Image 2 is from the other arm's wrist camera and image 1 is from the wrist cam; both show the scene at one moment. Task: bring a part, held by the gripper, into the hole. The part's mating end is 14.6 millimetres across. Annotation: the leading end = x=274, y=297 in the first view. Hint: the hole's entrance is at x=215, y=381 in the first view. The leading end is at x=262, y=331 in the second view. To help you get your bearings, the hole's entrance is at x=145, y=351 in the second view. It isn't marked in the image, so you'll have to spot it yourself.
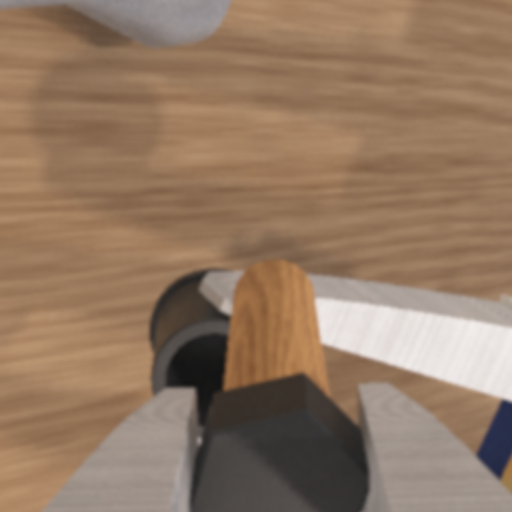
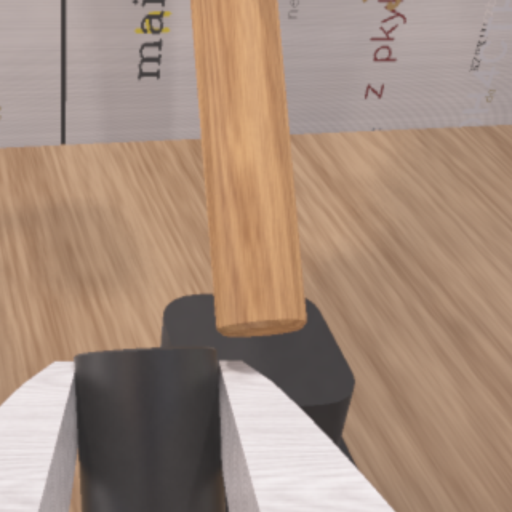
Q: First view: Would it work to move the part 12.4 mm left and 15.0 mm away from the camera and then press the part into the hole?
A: Not yet. Swing the part's tail end 3 degrees right, pivoting on its leading end. Then make that move, and slide it straight in.
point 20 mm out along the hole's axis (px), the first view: x=216, y=419
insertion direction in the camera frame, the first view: [-0.08, -0.31, 0.95]
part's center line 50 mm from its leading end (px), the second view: x=236, y=34
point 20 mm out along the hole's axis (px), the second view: x=138, y=231
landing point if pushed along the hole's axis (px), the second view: x=262, y=344
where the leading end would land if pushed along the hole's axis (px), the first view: x=273, y=295

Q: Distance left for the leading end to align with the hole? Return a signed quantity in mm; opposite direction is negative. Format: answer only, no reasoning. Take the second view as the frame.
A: +19.2
